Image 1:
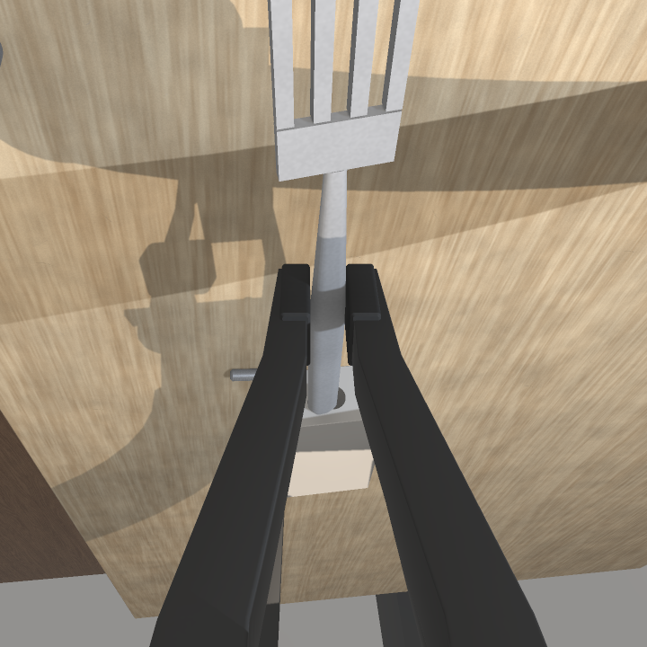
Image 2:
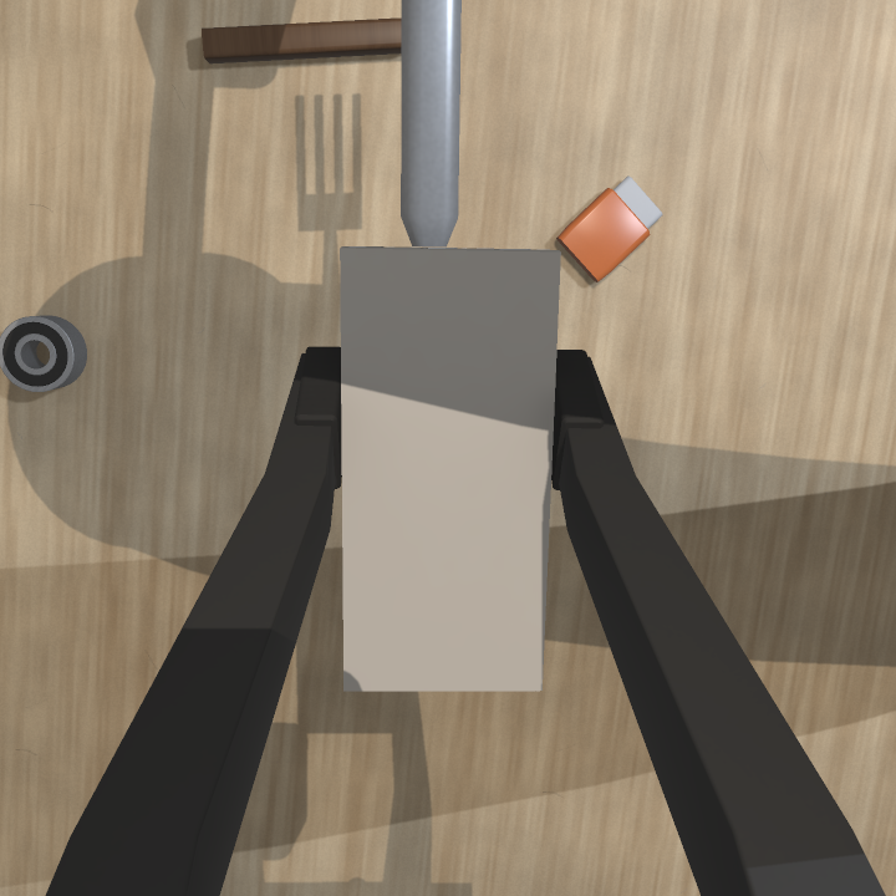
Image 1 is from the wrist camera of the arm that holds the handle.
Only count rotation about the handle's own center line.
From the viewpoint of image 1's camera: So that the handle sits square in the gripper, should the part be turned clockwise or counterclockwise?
Clockwise
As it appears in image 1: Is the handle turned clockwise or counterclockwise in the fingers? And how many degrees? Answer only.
Counterclockwise, 14 degrees
